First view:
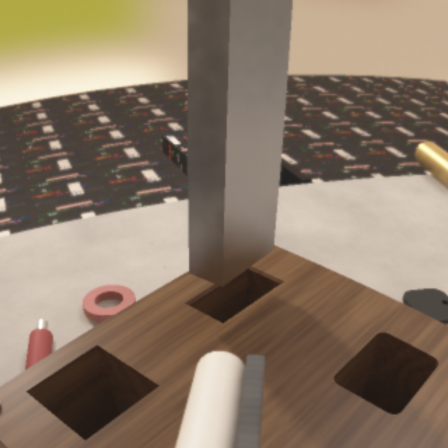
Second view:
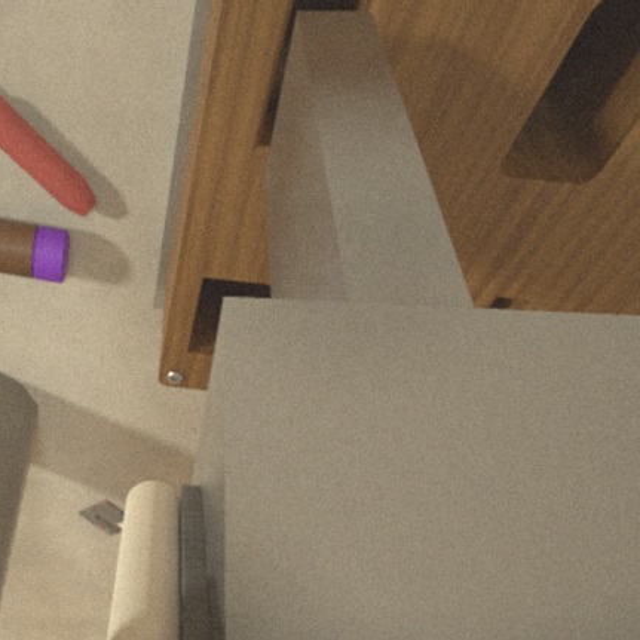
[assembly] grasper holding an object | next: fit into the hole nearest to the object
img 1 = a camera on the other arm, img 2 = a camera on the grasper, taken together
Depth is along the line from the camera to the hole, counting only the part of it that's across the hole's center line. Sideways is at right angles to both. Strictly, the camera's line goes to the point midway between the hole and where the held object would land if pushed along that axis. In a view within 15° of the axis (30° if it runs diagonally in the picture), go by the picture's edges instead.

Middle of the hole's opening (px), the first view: (236, 291)
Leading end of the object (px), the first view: (232, 260)
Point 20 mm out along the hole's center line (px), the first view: (238, 242)
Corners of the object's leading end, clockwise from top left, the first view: (188, 273), (242, 238), (273, 250), (222, 287)
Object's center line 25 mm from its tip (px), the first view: (235, 193)
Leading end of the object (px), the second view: (311, 105)
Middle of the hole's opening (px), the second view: (313, 70)
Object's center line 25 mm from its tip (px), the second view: (322, 169)
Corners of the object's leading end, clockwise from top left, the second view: (297, 10), (371, 11), (322, 183), (263, 181)
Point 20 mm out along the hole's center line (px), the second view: (321, 114)
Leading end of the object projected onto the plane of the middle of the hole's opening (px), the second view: (306, 78)
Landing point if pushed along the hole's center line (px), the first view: (231, 292)
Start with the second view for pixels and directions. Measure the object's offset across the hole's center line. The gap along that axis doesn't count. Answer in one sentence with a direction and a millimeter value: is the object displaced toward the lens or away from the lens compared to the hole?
It is displaced 0.8 mm away from the lens.
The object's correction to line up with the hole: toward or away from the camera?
Toward
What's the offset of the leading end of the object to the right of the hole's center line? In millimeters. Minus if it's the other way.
-1.6
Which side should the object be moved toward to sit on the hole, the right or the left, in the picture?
right
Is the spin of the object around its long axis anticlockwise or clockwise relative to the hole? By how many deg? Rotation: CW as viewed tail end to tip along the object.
4 deg anticlockwise
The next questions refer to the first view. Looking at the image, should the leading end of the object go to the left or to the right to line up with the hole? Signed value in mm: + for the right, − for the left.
+1.7
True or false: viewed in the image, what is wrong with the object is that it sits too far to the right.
False
